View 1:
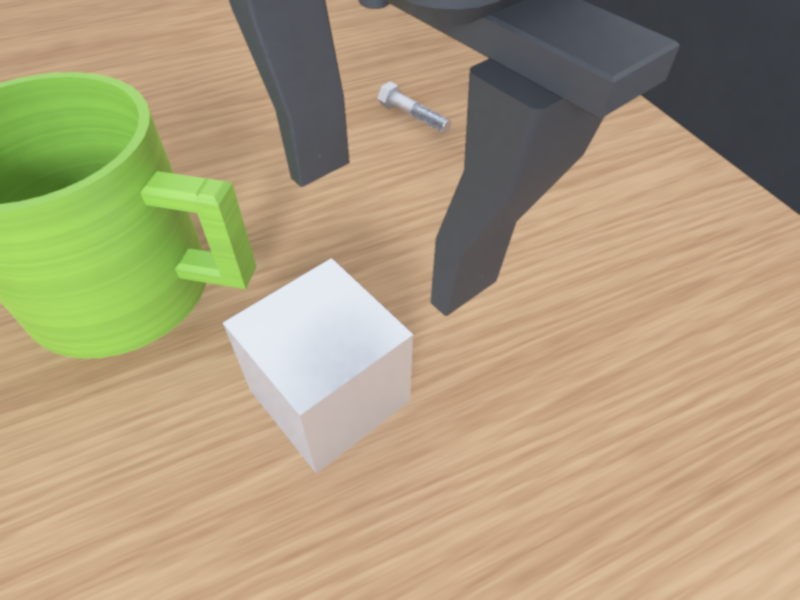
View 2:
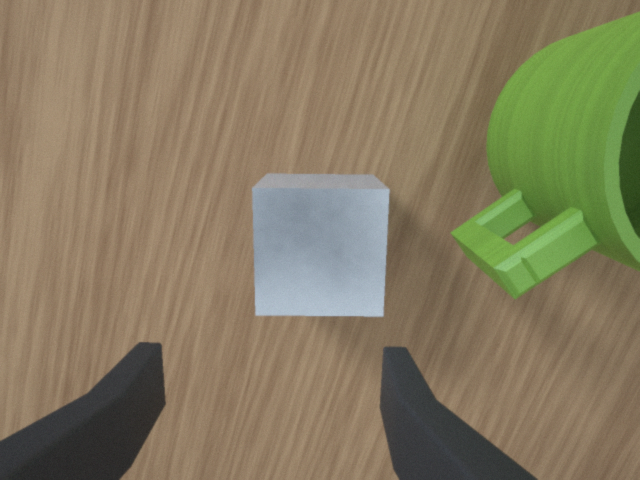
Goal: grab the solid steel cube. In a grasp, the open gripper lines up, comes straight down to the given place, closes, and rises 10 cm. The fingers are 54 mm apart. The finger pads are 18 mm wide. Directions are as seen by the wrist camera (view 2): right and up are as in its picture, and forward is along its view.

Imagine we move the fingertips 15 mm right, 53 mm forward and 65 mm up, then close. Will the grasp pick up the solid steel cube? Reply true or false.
false

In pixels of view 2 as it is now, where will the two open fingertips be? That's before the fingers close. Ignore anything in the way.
(254, 153) and (402, 156)

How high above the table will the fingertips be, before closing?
18 mm

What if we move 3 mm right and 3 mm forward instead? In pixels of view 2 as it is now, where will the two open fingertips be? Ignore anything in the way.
(178, 371) and (389, 374)

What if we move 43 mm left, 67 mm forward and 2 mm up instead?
(114, 318) and (251, 321)
